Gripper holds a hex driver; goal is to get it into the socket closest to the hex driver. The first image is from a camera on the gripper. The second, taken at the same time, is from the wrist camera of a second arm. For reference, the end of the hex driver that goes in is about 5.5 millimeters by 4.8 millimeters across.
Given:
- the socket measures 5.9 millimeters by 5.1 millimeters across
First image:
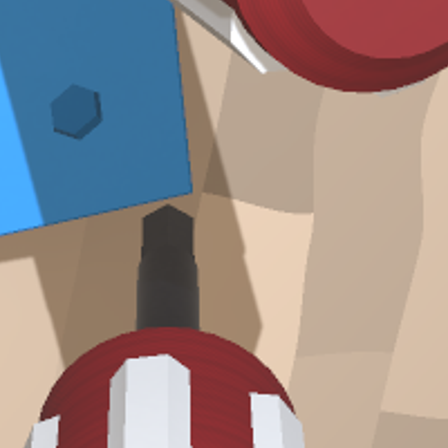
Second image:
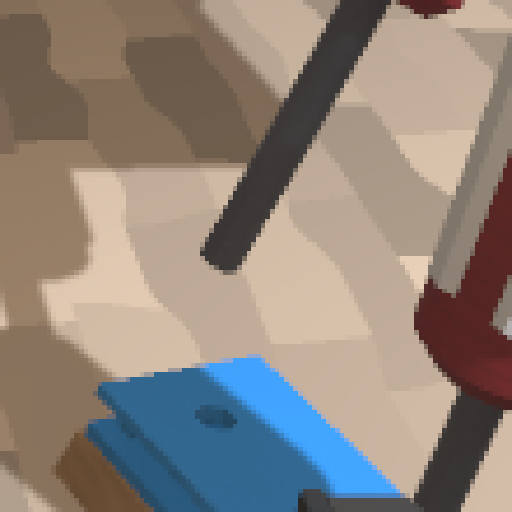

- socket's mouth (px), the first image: [76, 112]
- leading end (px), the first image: [167, 229]
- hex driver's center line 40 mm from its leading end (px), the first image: [167, 430]
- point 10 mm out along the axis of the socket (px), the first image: [106, 142]
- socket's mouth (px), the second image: [216, 417]
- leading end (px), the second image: [217, 264]
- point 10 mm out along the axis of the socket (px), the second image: [236, 354]
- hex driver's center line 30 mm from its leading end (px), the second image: [335, 56]
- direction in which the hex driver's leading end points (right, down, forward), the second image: [-0.42, 0.80, 0.42]
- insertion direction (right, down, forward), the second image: [-0.15, 0.78, 0.61]
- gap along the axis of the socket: 20.1 mm
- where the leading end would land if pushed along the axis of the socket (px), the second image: [177, 394]
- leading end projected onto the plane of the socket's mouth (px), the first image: [104, 163]

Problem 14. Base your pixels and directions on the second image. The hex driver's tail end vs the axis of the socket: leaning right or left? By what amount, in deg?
right, 13°

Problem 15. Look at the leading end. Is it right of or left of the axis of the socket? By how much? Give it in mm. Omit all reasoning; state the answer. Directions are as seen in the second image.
left, 5.8 mm

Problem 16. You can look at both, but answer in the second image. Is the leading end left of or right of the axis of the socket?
left

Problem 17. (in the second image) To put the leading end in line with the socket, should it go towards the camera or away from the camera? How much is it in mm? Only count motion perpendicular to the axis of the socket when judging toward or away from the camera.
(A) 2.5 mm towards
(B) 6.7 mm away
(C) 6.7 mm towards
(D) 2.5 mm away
A

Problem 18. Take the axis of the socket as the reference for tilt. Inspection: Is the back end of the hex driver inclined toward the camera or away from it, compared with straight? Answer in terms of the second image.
The back end is inclined 14° away from the camera.

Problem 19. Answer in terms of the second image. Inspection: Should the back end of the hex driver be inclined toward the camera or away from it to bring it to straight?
The back end should be inclined 14° toward the camera.
